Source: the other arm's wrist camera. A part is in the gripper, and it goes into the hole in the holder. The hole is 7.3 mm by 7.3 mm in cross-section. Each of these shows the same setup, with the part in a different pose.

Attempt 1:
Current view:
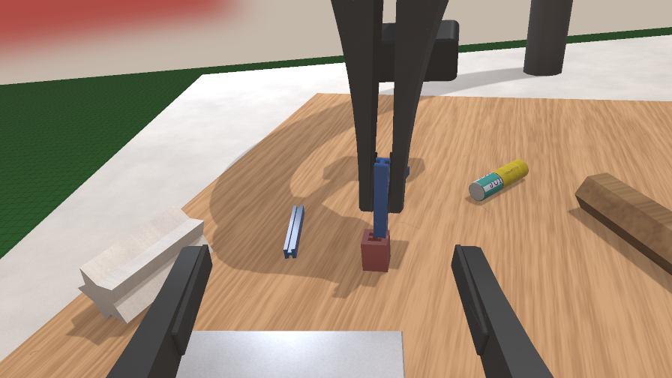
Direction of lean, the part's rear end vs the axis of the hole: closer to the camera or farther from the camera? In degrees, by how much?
Closer, 10°
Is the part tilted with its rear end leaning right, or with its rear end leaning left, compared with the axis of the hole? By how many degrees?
Right, 3°
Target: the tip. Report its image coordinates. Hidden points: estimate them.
[380, 233]
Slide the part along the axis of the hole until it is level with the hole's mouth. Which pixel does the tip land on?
[380, 235]

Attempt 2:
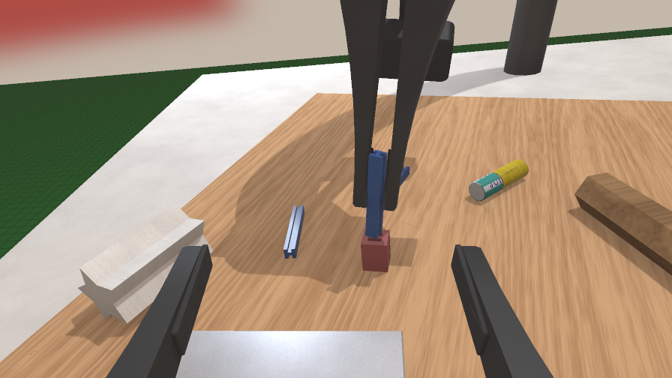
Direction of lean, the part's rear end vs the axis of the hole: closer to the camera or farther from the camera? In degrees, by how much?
Closer, 1°
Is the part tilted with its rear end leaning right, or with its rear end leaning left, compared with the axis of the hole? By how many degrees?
Right, 5°
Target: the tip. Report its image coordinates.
[373, 234]
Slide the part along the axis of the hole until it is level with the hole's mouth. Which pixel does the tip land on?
[373, 238]

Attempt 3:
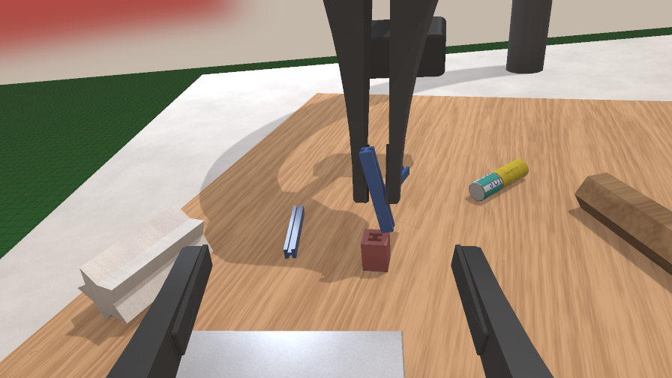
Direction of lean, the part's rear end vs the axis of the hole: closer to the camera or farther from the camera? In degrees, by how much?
Farther, 2°
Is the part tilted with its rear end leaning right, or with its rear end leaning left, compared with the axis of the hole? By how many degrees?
Left, 11°
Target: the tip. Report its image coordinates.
[388, 229]
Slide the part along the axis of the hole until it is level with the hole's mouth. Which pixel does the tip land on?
[388, 232]

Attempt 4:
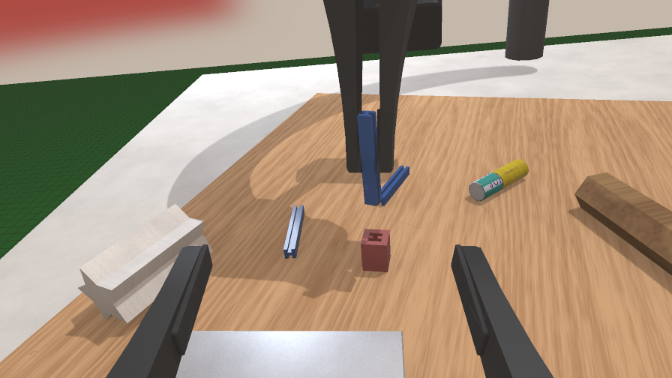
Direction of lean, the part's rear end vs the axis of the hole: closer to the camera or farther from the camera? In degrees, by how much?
0°
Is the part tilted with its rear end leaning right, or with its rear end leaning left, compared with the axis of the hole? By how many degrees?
Left, 1°
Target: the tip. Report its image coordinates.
[373, 202]
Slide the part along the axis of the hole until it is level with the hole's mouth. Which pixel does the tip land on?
[375, 236]

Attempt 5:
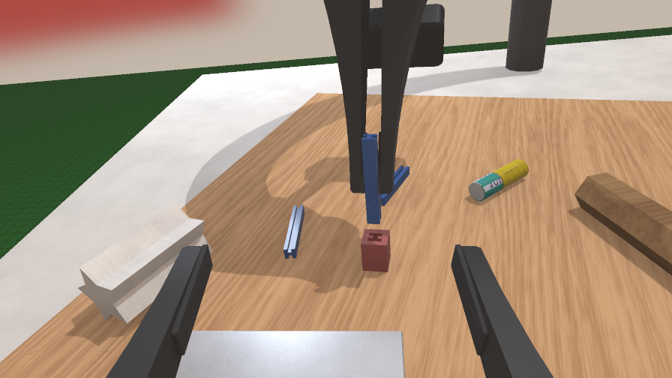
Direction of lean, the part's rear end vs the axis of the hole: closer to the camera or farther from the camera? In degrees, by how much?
0°
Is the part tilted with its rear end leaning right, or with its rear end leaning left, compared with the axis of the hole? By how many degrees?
0°
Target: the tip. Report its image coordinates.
[374, 220]
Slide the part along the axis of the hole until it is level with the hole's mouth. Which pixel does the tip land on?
[375, 236]

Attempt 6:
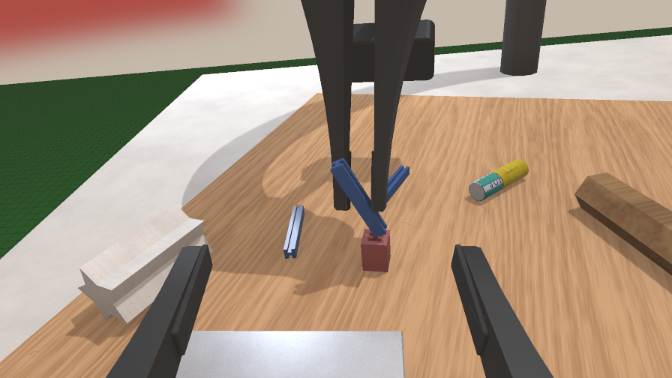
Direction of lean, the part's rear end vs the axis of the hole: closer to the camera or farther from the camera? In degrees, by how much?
Closer, 5°
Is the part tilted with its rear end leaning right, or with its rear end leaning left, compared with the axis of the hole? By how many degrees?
Left, 24°
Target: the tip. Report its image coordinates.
[381, 232]
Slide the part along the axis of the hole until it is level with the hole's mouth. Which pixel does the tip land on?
[381, 236]

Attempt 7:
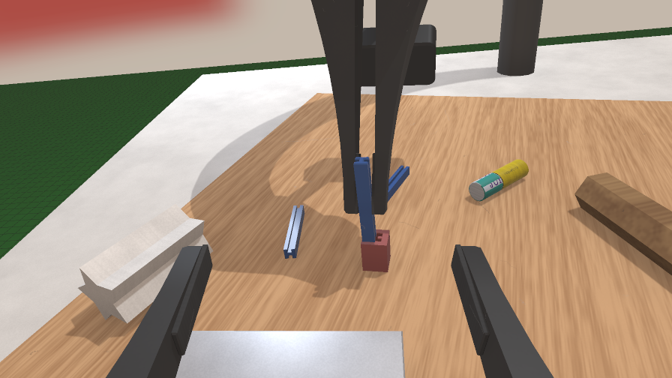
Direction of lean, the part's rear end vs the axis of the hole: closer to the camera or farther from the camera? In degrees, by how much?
Closer, 4°
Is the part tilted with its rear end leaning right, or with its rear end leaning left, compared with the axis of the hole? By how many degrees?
Left, 2°
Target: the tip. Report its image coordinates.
[369, 238]
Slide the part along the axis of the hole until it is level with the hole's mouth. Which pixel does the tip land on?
[369, 239]

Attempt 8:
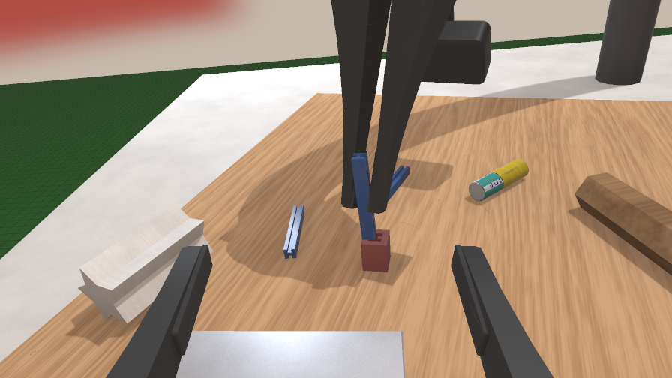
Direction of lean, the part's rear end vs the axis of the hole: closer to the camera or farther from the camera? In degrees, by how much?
0°
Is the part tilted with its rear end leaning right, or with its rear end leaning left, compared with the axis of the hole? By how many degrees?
Left, 3°
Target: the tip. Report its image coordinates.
[369, 236]
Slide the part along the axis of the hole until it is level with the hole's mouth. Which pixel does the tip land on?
[369, 236]
